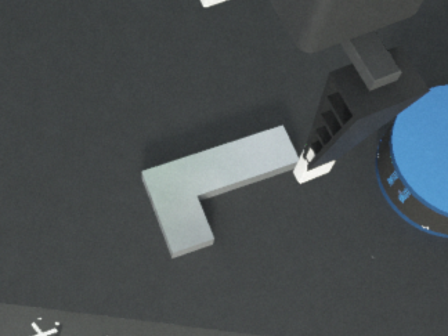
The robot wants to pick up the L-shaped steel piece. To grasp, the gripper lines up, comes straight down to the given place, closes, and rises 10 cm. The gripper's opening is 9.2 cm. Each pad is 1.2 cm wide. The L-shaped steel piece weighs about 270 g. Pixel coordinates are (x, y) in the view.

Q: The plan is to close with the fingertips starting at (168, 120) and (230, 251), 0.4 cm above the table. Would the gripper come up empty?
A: No.
